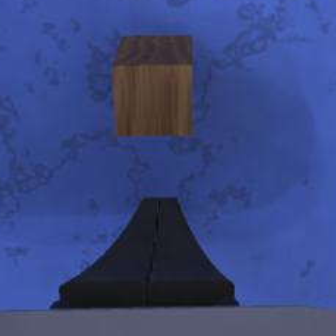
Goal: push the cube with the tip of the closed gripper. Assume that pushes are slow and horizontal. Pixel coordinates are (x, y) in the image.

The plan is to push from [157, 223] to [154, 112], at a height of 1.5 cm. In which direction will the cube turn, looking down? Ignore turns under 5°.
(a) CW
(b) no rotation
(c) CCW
b
